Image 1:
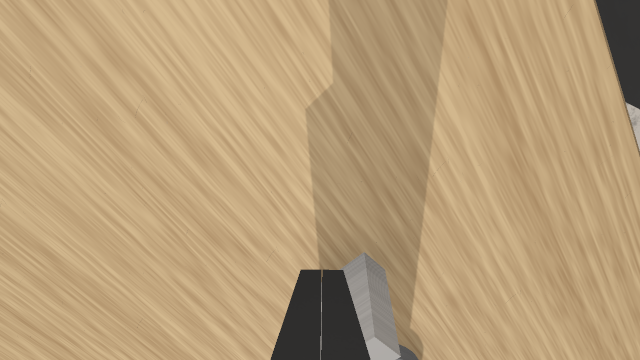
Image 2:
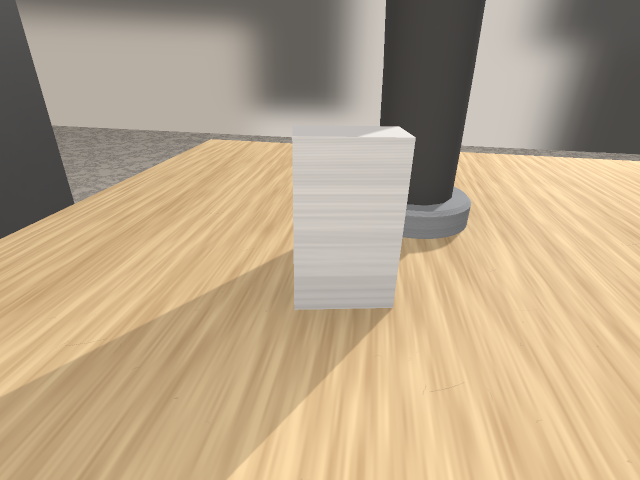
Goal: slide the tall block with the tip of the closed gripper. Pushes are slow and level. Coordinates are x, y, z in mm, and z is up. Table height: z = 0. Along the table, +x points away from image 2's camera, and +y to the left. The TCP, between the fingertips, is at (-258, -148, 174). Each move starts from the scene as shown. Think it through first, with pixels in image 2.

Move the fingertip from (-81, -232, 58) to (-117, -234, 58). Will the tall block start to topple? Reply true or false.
Center of mass: (345, 220)
Path: (340, 167) to (348, 187)
The push is 58 mm up, and the edge of the base is 14 mm past the center of mass.
Tipping takes table friction over about 0.2, and most tables have more.
Answer: true

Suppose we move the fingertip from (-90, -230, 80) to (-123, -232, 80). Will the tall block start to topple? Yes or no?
Center of mass: (345, 220)
Path: (339, 131) to (347, 145)
The push is 80 mm up, and the edge of the base is 13 mm past the center of mass.
Tipping takes table friction over about 0.2, and most tables have more.
Answer: Yes
